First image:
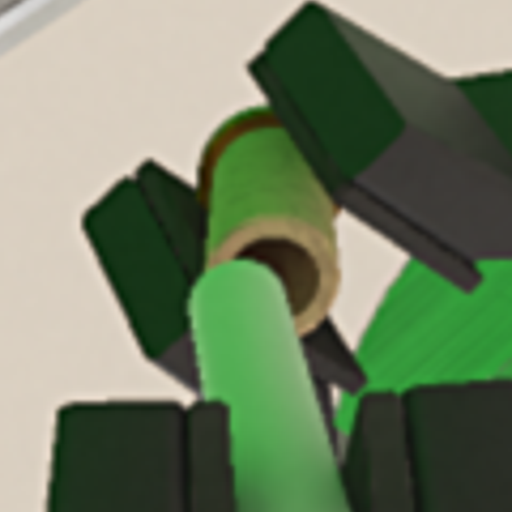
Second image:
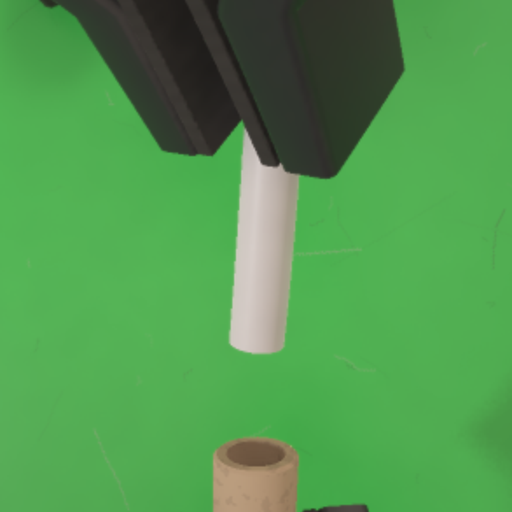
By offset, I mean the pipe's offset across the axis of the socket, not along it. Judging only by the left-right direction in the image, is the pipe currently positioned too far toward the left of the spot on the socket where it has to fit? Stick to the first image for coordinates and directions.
Yes
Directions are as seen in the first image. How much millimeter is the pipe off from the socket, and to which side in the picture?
2.3 mm to the left
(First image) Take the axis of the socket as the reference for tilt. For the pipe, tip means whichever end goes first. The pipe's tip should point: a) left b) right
b
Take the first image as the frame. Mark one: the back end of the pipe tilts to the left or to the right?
right
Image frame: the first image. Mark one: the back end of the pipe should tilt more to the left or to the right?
left
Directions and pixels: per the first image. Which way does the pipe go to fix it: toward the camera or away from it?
Away from the camera, 2.8 mm.
